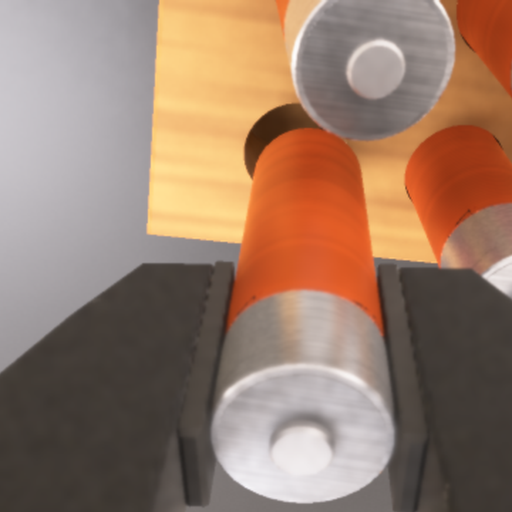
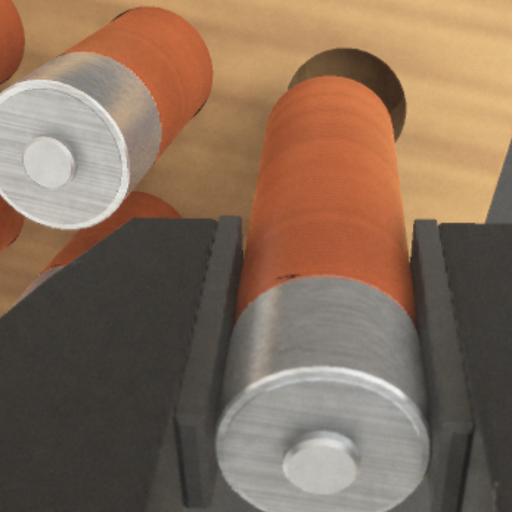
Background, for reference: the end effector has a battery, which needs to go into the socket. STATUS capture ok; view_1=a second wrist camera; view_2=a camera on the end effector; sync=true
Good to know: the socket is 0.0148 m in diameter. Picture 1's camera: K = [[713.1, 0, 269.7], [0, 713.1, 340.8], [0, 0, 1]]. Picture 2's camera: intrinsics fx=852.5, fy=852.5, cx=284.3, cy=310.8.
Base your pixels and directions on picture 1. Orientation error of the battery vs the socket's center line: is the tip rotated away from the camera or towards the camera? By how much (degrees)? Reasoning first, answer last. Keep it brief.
If it were straight, the battery would be seen about 29° from end-on
It's seen about 23° from end-on
Its tail end leans 29 - 23 = 6° towards the camera, so its tip points away from the camera
Answer: away, 6°
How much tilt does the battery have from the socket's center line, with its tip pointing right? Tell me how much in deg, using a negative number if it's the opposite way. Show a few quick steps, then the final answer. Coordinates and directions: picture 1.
Tip at (307, 180)
50 mm back along its center line: (301, 442)
If it were straight, that would be at (368, 481)
The difference has a component of 56.3 px left
At about 12.87 px/mm, that's 56.3 / 12.87 = 4.4 mm
Its tail end leans asin(4.4 / 50) = 5° that way, so its tip points right
Answer: 5
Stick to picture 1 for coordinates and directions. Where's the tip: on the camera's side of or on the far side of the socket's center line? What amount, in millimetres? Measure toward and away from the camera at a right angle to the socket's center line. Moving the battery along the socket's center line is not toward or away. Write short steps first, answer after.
Picture 1: tip at (307, 180), socket at (295, 153)
Picture 2: tip at (329, 136), socket at (344, 110)
Let g be the gap along the axis, d the offset away from picture 1's camera, and s the offset to the right in picture 1
s ≈ 1.0 mm
In picture 1 it looks 3.7 mm out along the axis: 0.45 g + 0.89 d - 0.01 s = 3.7
In picture 2 it looks 3.3 mm out along the axis: 0.3 g - 0.85 d + 0.43 s = 3.3
Solving: g = 8.8 mm, d = -0.3 mm
Answer: camera's side, 0.3 mm
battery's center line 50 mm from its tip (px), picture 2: (322, 455)
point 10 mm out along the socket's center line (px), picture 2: (335, 136)
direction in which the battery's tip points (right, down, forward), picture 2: [0.05, -0.58, 0.81]
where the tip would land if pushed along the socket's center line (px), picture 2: (337, 113)
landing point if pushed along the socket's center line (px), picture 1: (301, 150)
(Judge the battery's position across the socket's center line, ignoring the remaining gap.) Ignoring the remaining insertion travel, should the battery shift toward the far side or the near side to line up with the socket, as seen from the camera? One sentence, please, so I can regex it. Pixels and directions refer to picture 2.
It should shift toward the near side.
